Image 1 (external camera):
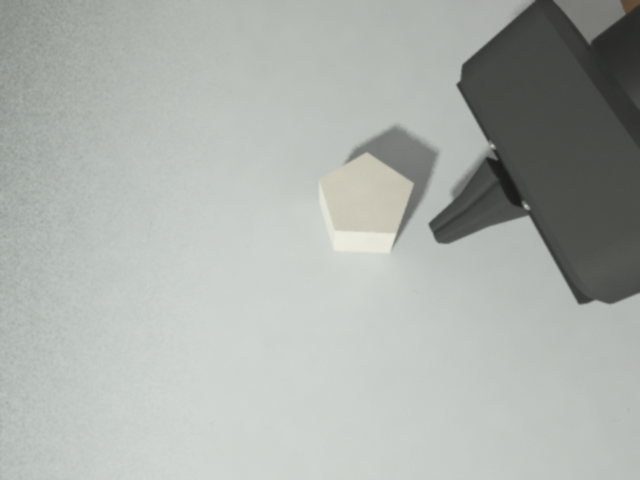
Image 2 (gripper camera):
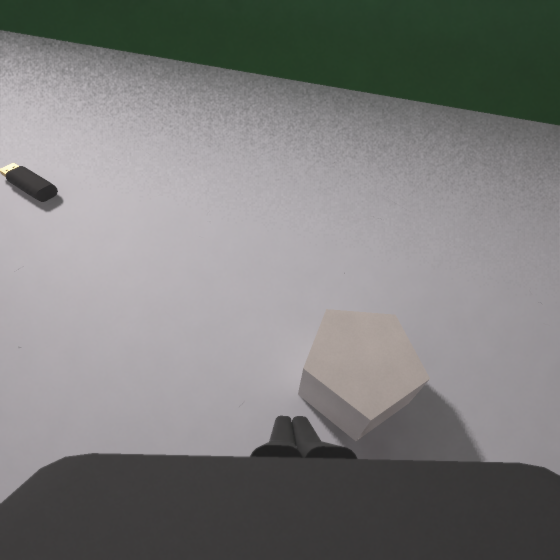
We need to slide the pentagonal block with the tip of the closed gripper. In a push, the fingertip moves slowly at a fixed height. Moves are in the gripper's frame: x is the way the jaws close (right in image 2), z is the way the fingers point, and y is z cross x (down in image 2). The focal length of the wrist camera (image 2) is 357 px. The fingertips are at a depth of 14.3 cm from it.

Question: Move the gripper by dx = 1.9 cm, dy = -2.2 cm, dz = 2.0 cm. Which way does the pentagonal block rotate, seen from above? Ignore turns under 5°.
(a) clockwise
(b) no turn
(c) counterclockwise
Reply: a

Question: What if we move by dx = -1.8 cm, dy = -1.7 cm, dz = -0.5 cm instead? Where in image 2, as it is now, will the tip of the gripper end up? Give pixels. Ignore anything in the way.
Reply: (247, 393)

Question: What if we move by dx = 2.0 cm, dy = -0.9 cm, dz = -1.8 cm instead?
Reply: (352, 431)
